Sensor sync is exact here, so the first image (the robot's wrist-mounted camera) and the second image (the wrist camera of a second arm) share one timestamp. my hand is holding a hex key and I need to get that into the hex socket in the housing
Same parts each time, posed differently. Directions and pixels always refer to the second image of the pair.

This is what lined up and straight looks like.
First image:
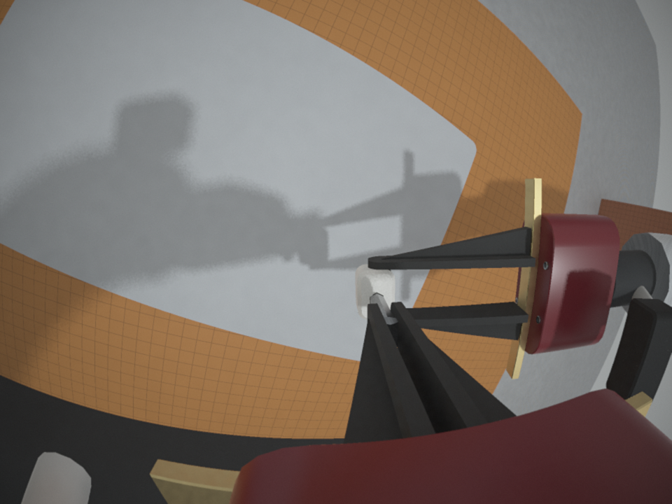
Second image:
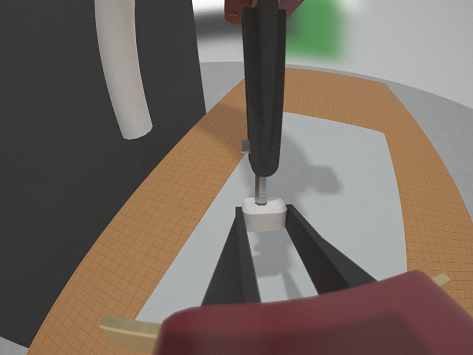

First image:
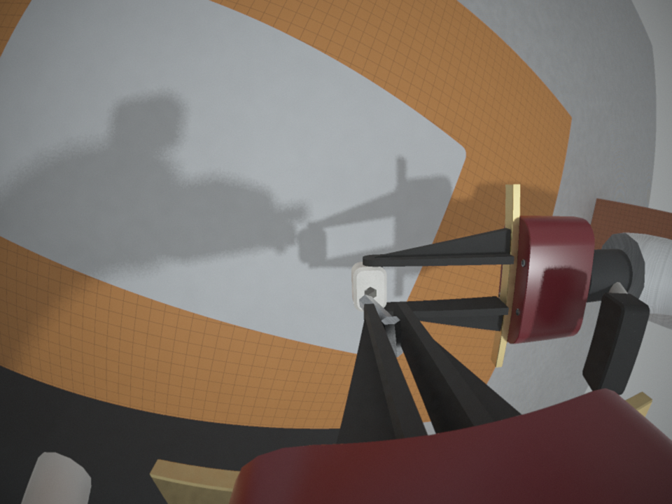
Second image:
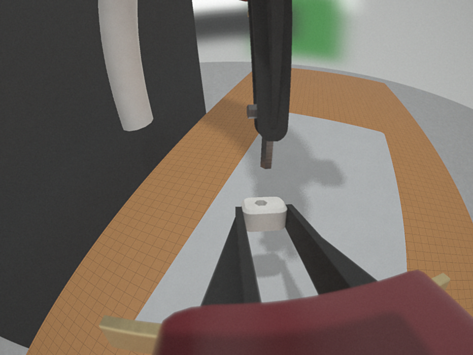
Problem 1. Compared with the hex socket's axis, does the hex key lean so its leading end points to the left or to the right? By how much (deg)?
Left, 2°

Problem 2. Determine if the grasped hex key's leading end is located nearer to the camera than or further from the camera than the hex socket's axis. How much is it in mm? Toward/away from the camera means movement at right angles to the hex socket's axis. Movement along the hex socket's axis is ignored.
Further, 6.6 mm

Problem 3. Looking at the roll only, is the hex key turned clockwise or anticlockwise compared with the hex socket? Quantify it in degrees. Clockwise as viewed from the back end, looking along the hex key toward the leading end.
Anticlockwise, 7°

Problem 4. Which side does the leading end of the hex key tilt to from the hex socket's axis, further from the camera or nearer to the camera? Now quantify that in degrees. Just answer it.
Further, 11°
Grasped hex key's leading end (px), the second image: [266, 166]
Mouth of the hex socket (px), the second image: [261, 202]
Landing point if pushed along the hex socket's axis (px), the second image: [265, 198]
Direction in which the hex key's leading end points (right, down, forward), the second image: [0.00, 0.84, 0.54]

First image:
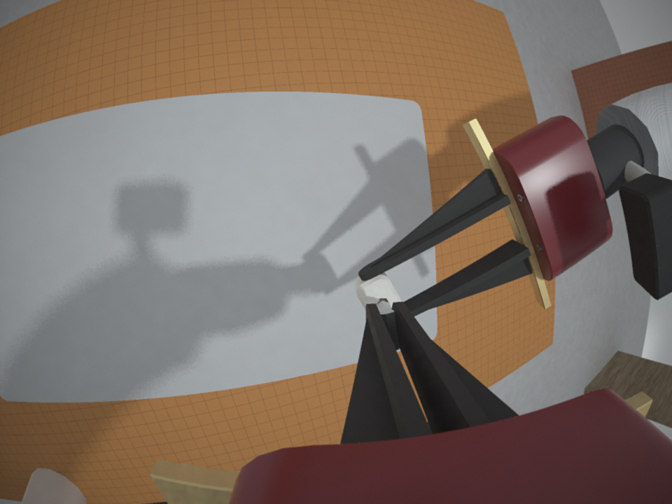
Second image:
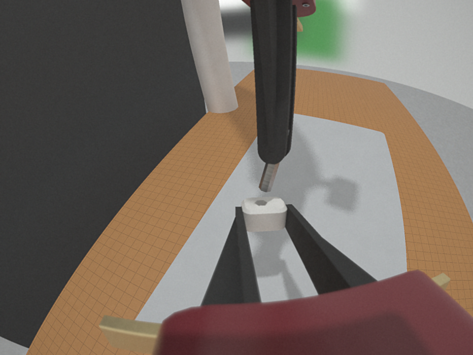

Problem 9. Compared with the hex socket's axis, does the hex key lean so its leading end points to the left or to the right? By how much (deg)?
Left, 14°

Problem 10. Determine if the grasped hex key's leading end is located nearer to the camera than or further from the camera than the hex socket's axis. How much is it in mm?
Further, 0.3 mm

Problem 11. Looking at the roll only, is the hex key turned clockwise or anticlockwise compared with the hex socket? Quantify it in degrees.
Clockwise, 21°

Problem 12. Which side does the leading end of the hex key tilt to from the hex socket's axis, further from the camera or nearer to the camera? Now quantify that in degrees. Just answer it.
Nearer, 3°
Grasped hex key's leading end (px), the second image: [264, 189]
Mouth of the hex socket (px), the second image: [261, 202]
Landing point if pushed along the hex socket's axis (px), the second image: [263, 202]
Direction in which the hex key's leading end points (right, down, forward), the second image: [-0.23, 0.91, 0.34]

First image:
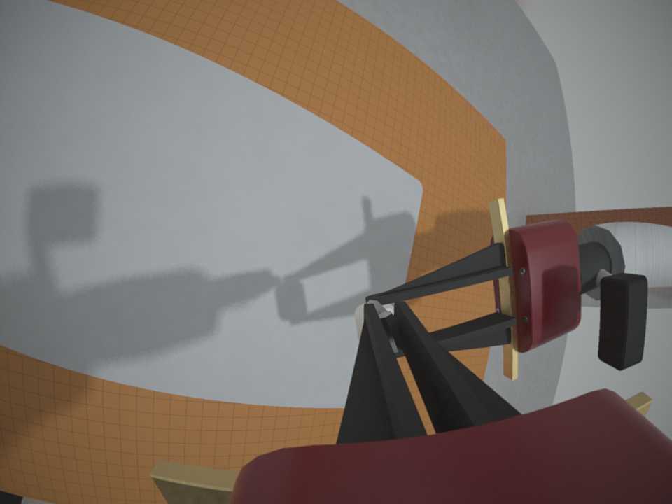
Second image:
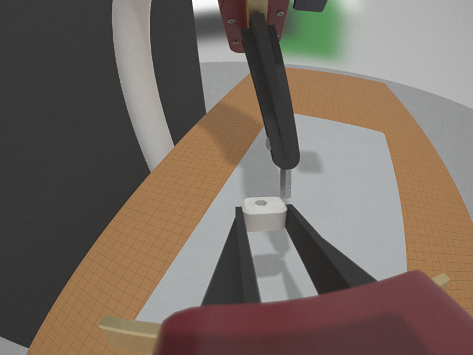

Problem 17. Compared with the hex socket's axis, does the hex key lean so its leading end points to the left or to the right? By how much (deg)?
Right, 3°

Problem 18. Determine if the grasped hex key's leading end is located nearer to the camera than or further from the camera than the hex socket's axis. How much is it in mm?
Further, 8.6 mm

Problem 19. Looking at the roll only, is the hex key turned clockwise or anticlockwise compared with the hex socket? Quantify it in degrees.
Anticlockwise, 12°

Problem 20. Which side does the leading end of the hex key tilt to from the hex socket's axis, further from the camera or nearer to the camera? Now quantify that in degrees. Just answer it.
Nearer, 11°
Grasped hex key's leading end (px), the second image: [285, 197]
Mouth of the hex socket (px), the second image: [261, 202]
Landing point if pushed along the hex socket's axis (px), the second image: [285, 198]
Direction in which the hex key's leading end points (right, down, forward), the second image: [0.03, 0.98, 0.17]

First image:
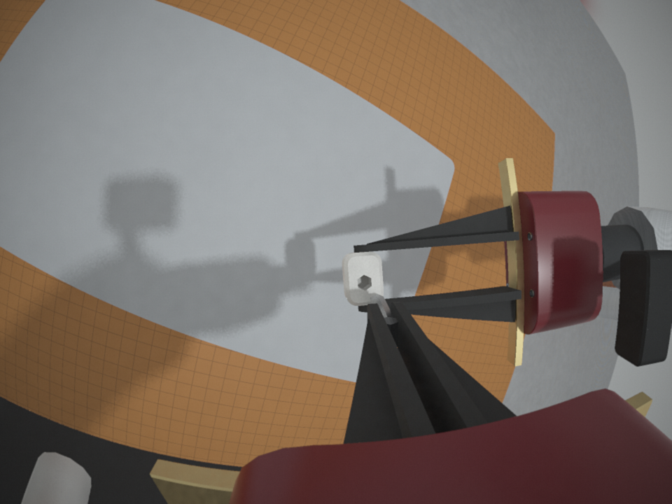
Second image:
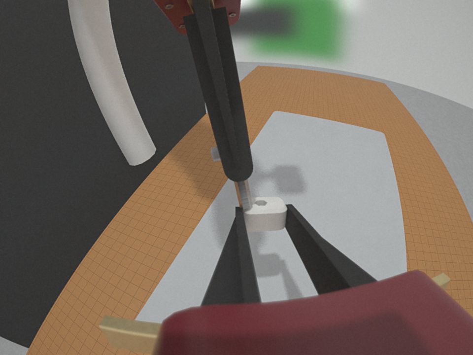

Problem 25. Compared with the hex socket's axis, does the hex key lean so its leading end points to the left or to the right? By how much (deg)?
Right, 11°

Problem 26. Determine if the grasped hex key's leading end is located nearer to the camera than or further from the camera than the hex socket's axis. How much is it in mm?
Nearer, 7.5 mm

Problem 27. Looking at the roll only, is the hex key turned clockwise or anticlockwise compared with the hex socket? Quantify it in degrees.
Clockwise, 1°

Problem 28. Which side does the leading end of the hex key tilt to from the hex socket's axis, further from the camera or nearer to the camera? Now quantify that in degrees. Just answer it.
Nearer, 2°
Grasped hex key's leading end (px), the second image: [246, 206]
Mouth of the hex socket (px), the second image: [261, 202]
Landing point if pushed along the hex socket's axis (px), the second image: [246, 208]
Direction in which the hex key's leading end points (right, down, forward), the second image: [0.20, 0.93, 0.32]
